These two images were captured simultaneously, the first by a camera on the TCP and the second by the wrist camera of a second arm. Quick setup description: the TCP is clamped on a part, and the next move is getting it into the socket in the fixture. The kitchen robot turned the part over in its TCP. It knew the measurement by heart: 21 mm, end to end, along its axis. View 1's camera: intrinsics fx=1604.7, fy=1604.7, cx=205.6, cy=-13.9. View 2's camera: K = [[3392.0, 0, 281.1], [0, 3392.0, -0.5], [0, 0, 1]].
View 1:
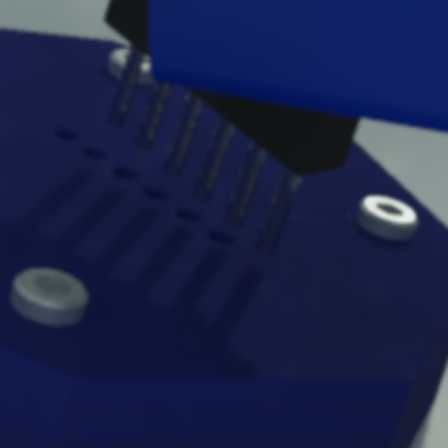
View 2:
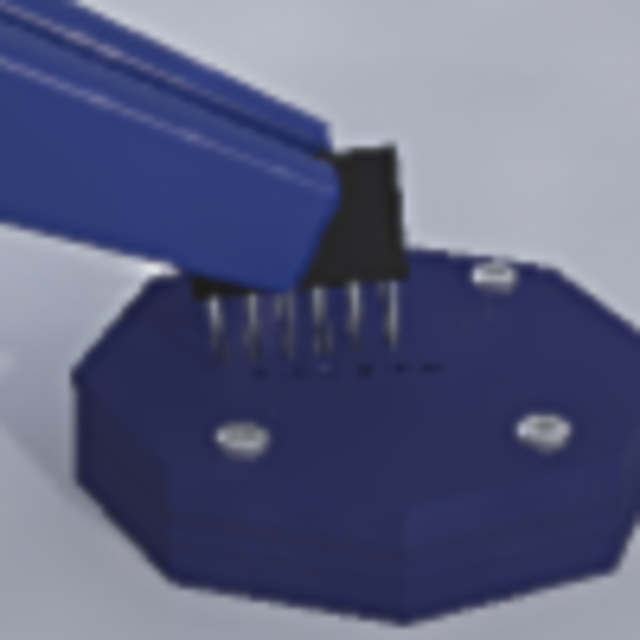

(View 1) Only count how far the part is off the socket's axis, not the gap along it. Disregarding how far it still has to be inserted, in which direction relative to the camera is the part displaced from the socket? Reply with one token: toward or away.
toward
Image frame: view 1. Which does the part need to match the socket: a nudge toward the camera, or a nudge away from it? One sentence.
It needs a nudge away from the camera.
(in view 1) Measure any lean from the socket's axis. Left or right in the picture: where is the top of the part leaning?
Right
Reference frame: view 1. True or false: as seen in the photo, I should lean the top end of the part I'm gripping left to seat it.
True
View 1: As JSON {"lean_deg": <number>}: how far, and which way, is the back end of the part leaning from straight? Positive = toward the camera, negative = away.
{"lean_deg": 6}
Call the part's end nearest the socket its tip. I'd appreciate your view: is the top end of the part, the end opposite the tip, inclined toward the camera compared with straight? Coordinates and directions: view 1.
Yes
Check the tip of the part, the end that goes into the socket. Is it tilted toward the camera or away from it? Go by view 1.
Away from it
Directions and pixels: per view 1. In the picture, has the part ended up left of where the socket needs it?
No
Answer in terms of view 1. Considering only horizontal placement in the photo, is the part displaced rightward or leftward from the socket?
It's displaced rightward.
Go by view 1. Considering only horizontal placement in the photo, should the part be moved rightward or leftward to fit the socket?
It should be moved leftward.
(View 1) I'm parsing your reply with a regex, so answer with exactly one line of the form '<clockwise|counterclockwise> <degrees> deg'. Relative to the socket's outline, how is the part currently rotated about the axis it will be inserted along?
clockwise 2 deg
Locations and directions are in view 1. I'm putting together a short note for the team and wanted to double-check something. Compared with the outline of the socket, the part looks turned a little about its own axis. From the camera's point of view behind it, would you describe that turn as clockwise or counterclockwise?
Clockwise
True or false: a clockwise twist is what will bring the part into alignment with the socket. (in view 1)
False
